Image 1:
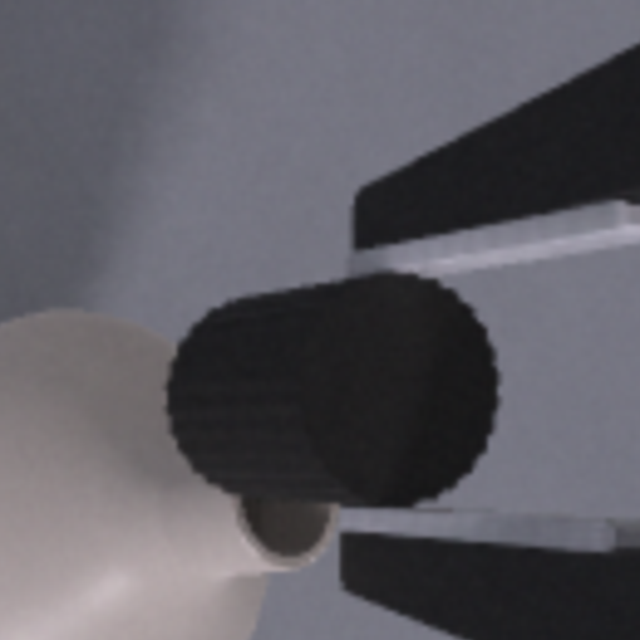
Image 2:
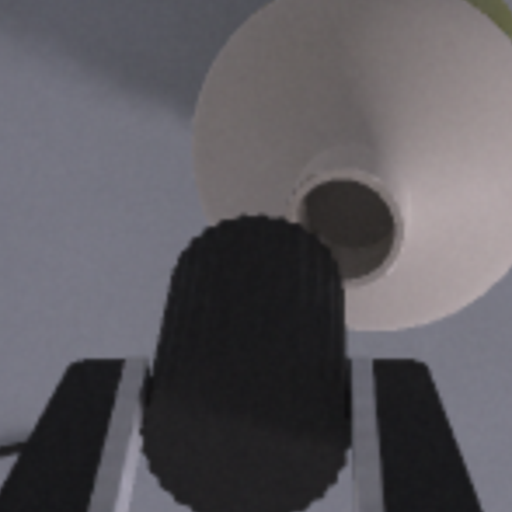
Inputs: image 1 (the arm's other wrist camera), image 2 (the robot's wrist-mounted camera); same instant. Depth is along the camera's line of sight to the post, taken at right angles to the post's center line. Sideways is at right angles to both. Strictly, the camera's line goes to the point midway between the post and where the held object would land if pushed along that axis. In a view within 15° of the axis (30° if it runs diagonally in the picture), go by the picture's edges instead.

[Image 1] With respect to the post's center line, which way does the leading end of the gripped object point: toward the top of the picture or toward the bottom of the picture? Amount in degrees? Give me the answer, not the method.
Up, 5°
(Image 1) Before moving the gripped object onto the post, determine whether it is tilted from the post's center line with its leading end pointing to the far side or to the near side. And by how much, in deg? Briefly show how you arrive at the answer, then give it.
Leading end at (257, 398)
20 mm back along its center line: (370, 391)
If it were straight, that would be at (406, 364)
The difference has a component of 35.8 px to the near side
At about 8.3 px/mm, that's 35.8 / 8.3 = 4.3 mm
Its rear end leans asin(4.3 / 20) = 12° that way, so its leading end points to the far side
Answer: Far side, 12°
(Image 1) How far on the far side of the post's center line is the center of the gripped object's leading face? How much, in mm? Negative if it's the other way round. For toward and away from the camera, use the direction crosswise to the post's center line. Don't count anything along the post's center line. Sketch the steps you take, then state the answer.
Image 1: leading end at (257, 398), post at (287, 498)
Image 2: leading end at (257, 292), post at (343, 229)
Let g be the gap along the axis, d the offset away from image 1's camera, and s the offset downward in image 1
s ≈ -10.4 mm
In image 1 it looks -1.4 mm out along the axis: 0.66 g + 0.75 d + 0.03 s = -1.4
In image 2 it looks 9.7 mm out along the axis: 0.32 g - 0.84 d - 0.43 s = 9.7
Solving: g = 3.8 mm, d = -4.8 mm
Answer: -4.8
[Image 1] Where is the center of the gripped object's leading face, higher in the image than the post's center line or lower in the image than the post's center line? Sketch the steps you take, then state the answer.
Leading end at (257, 398), post at (287, 498)
Gap along the axis ≈ 3.8 mm
Pushed straight on, it lands at (232, 403)
Its miss has a component of 103.3 px toward the top of the picture
Scale that way ≈ 9.93 px/mm
Offset = 103.3 / 9.93 = 10.4 mm
Answer: Higher
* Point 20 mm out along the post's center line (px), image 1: (433, 477)
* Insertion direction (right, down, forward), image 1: [-0.54, 0.08, 0.84]
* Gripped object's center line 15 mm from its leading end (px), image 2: (250, 373)
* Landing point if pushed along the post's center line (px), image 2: (262, 280)
